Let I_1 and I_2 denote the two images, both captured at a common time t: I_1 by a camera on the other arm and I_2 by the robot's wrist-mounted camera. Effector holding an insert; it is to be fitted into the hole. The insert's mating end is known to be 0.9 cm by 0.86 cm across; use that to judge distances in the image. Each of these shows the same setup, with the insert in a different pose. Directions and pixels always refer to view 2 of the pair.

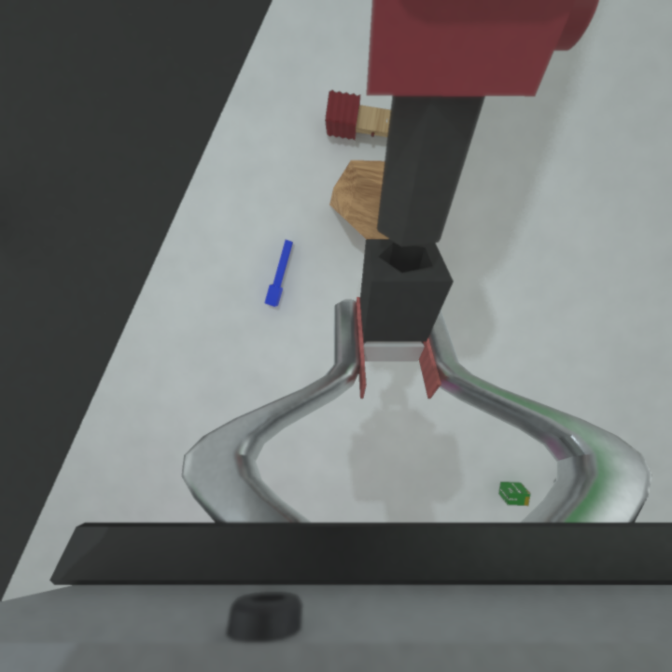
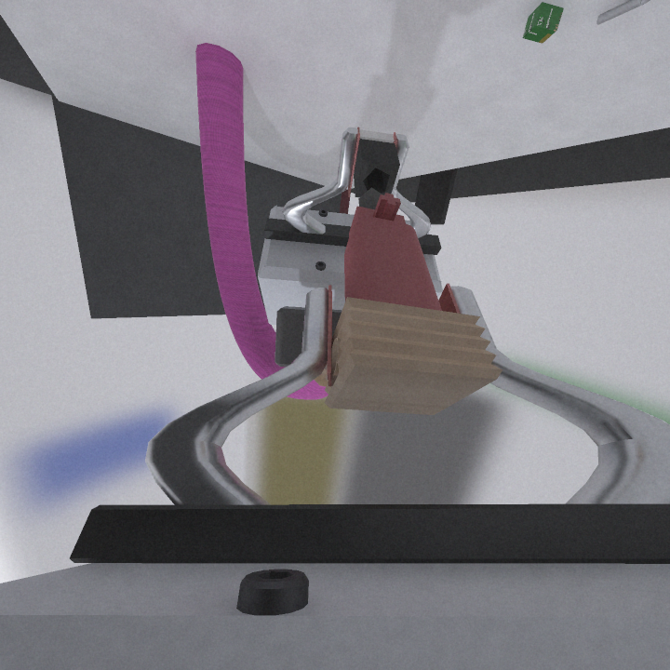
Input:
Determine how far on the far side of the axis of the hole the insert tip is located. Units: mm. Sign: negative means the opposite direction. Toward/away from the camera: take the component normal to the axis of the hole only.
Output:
2.5
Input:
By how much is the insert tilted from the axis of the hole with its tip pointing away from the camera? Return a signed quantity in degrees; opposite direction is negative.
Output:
3
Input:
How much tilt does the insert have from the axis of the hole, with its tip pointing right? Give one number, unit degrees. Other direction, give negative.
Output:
-1
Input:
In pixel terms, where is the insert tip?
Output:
[371, 201]
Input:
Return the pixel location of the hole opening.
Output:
[376, 182]
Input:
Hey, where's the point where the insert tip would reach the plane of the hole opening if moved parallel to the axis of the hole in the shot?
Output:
[370, 191]
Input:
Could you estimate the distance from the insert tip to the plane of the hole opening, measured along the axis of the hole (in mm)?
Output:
6.1 mm

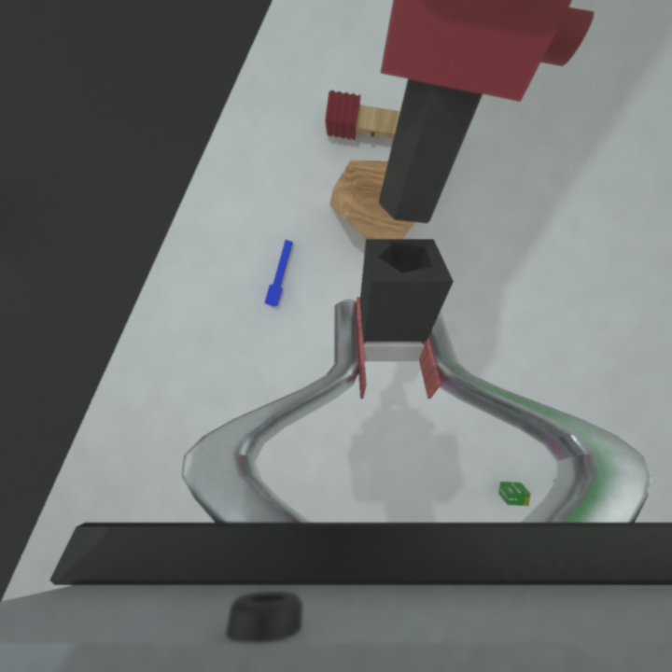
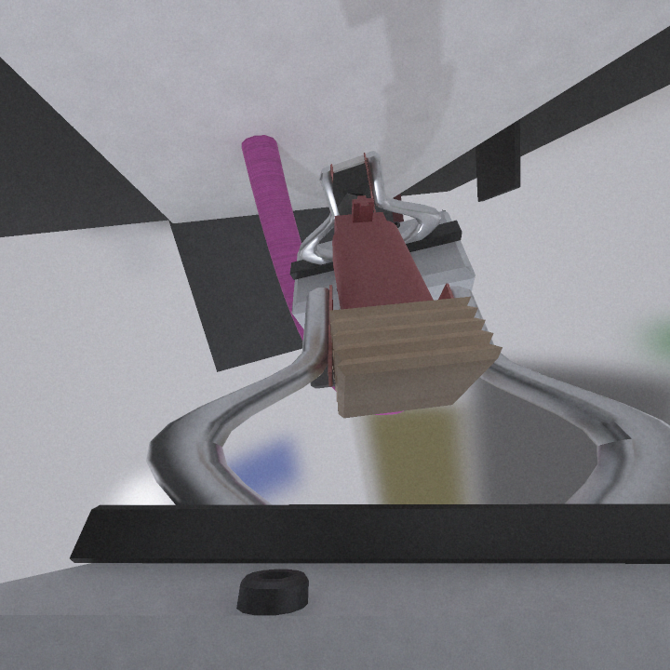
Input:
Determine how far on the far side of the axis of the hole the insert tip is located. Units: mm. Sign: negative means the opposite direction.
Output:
-3.2
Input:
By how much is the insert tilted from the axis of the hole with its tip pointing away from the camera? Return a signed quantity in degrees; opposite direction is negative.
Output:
1
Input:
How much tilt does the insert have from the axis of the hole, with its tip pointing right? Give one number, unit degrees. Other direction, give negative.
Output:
-7
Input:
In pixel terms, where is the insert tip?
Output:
[350, 205]
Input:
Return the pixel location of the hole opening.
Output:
[354, 204]
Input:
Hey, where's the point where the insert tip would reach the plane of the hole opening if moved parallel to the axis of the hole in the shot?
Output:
[350, 196]
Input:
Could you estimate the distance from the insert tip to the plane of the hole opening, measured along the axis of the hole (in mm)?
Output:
6.3 mm

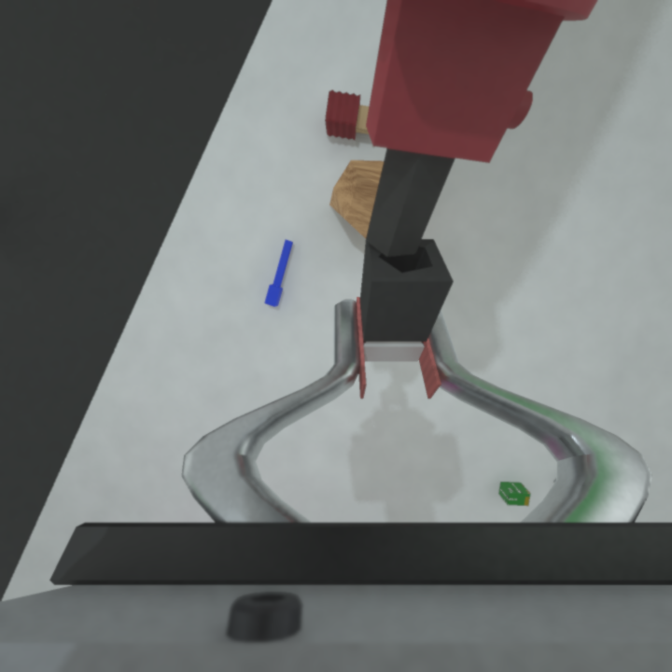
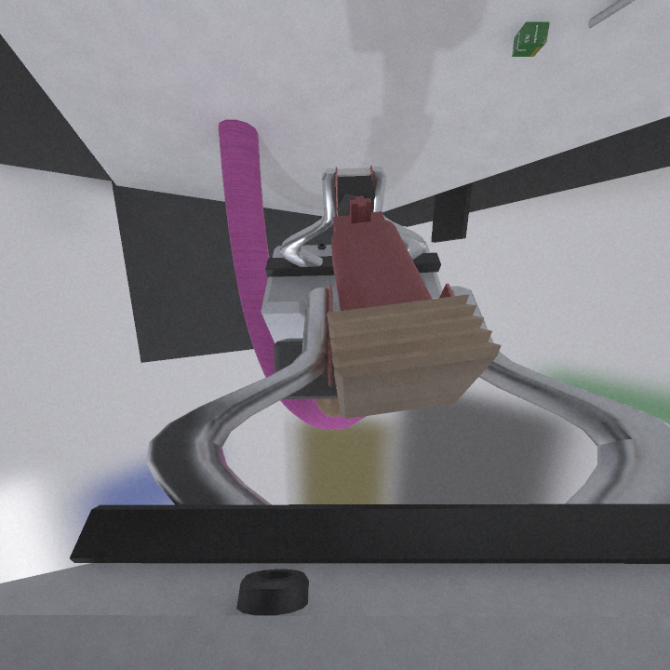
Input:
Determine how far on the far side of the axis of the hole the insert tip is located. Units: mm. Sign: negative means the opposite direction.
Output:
-3.3
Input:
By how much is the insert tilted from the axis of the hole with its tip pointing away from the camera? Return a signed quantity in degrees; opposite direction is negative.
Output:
-1
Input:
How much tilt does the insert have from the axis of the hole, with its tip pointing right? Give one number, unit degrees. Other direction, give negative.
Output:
-7
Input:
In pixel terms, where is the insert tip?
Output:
[349, 205]
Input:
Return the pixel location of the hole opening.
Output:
[355, 213]
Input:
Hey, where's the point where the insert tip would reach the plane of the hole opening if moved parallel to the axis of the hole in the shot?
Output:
[349, 204]
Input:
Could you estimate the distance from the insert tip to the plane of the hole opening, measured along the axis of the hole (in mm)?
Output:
0.6 mm

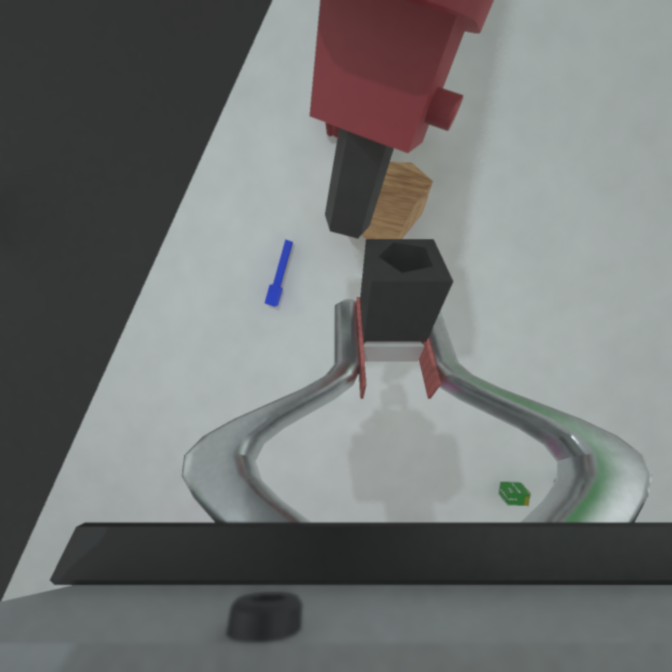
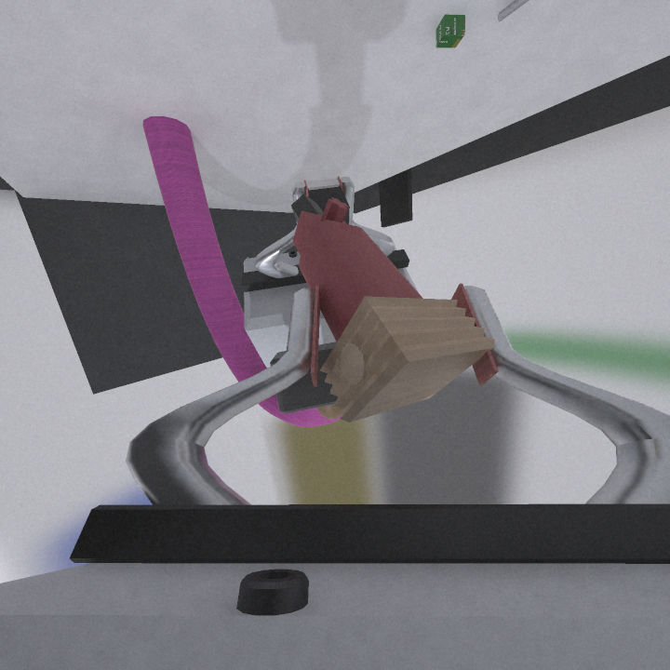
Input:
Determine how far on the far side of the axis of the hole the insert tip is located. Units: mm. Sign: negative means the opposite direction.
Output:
-10.7
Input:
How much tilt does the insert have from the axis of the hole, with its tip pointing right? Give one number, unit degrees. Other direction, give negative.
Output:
-11
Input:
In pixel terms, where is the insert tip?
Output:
[303, 207]
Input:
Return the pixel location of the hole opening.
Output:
[332, 225]
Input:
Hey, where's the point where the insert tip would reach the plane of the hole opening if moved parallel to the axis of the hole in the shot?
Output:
[303, 206]
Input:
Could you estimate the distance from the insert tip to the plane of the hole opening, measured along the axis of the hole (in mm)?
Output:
1.0 mm

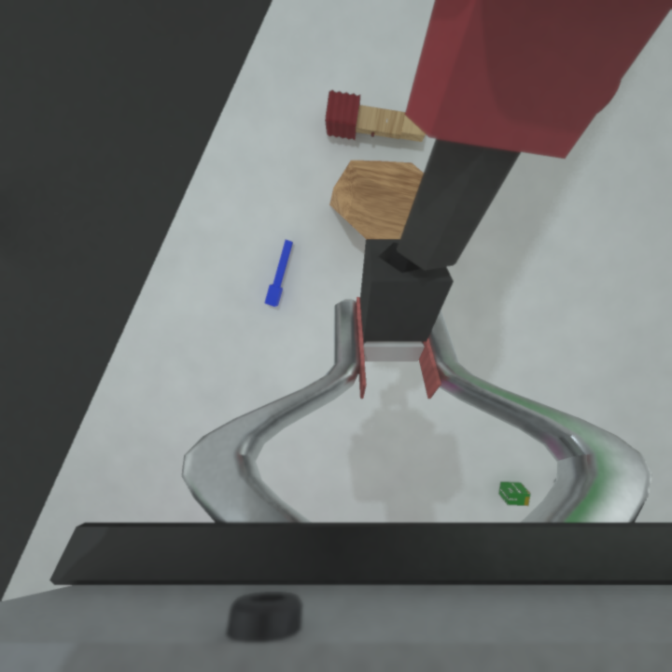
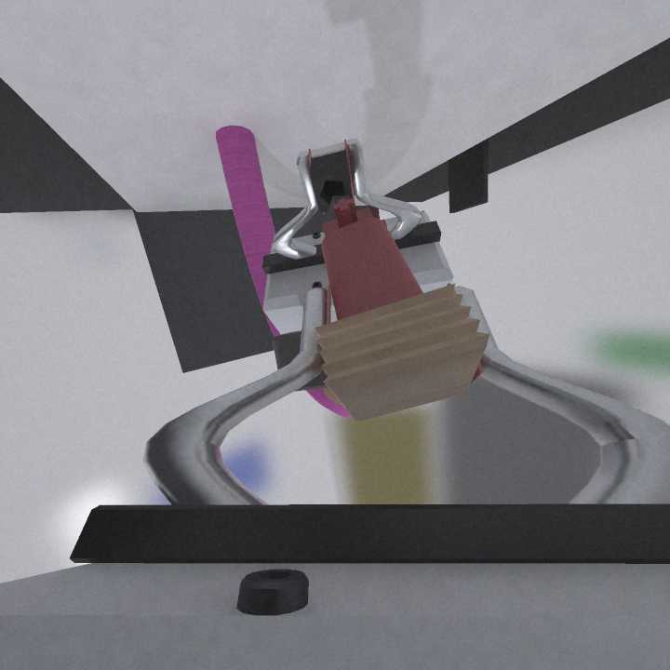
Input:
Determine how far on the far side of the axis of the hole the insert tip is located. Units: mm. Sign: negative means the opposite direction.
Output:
3.5
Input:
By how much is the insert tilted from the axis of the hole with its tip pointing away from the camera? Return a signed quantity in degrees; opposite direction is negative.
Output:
1
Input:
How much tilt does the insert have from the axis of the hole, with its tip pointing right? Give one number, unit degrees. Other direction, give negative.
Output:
-8
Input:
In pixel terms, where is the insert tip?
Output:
[340, 206]
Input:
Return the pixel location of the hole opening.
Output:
[333, 192]
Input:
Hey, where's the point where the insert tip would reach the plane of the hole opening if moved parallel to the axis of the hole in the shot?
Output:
[339, 202]
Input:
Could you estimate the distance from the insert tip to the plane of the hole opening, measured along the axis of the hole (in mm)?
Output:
2.9 mm

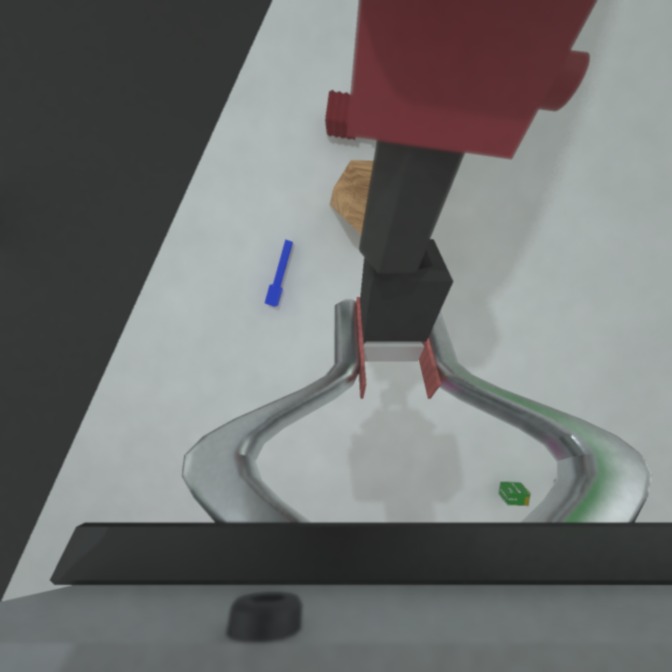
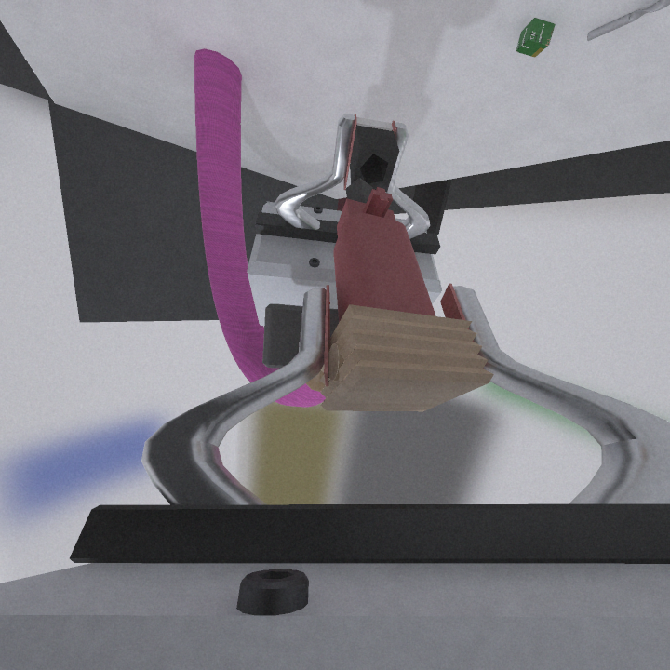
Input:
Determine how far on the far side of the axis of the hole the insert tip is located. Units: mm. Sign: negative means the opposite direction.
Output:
3.7
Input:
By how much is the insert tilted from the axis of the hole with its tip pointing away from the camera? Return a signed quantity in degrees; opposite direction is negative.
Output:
-3
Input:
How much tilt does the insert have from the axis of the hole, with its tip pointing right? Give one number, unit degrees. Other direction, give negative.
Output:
-3
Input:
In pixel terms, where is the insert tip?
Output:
[358, 191]
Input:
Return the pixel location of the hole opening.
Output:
[374, 170]
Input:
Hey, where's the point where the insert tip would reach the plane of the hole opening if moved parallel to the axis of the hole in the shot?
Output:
[358, 186]
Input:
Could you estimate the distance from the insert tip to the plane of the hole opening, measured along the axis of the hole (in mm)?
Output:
3.5 mm
